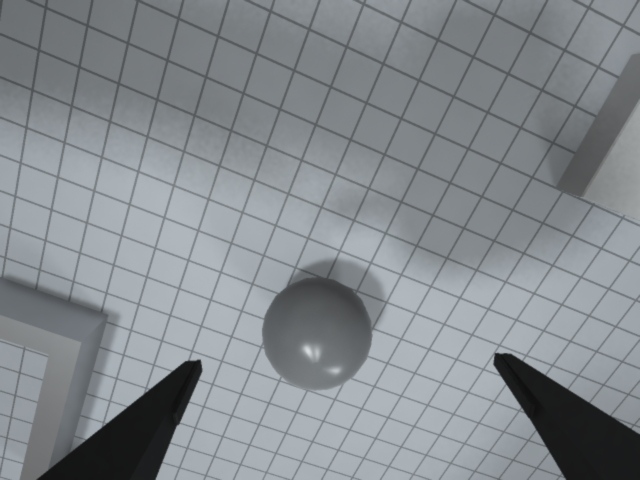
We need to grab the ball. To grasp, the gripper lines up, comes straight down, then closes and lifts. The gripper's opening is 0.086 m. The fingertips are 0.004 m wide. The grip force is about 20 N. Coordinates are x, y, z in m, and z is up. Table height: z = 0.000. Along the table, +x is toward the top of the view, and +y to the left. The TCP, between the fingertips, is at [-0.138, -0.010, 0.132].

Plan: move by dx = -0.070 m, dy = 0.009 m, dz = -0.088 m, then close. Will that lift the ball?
No.
